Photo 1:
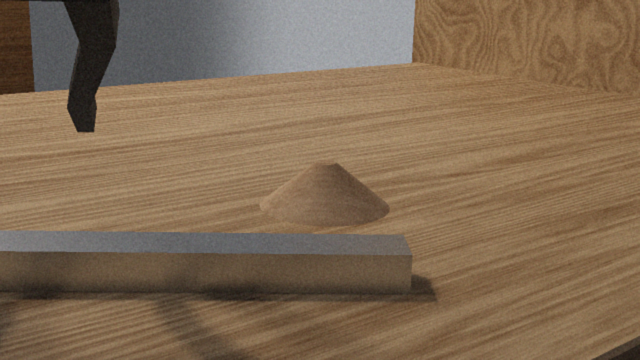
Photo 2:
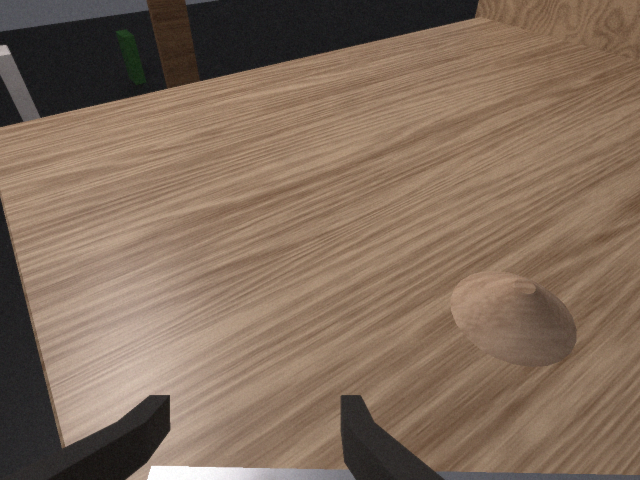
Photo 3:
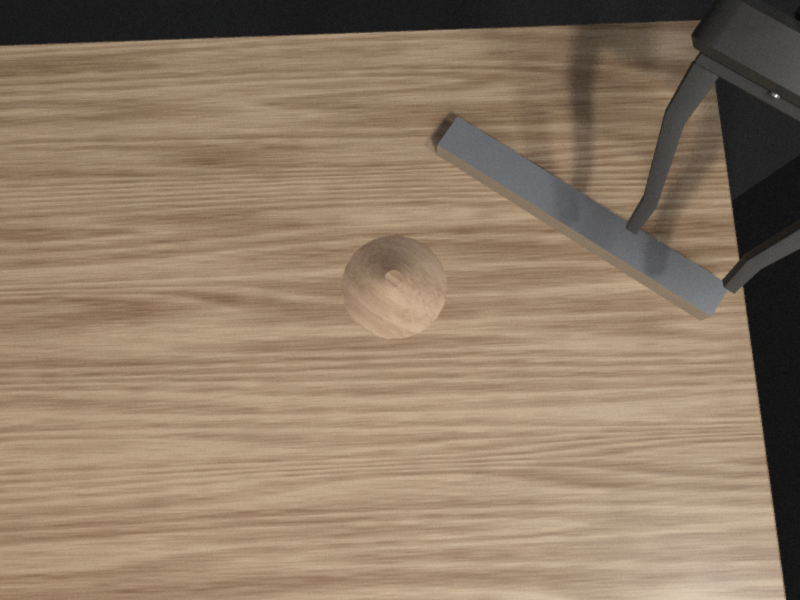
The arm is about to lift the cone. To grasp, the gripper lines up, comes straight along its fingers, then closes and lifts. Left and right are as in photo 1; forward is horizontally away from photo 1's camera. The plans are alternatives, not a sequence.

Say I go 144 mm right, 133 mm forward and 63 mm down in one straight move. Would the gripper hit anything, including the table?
Yes.

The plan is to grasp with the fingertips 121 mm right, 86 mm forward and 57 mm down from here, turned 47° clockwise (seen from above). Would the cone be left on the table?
Yes

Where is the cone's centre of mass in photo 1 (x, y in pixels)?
[325, 193]
